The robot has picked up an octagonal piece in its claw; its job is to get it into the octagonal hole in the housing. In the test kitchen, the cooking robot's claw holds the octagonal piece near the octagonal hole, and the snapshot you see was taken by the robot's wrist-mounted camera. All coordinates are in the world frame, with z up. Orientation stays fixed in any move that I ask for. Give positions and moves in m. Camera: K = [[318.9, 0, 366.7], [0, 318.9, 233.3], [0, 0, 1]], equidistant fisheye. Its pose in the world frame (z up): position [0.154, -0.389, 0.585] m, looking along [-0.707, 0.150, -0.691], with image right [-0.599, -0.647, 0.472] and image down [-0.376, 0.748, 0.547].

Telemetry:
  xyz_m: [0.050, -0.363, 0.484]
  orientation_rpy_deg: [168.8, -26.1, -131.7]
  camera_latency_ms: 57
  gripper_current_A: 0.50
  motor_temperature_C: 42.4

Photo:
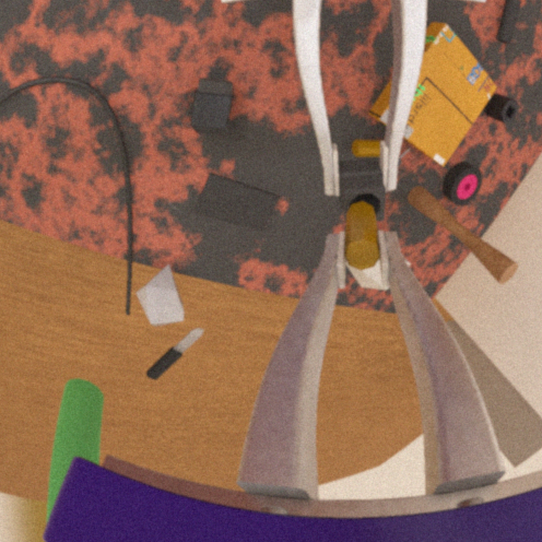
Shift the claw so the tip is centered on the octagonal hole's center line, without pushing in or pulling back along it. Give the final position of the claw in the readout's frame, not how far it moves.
[0.051, -0.367, 0.485]
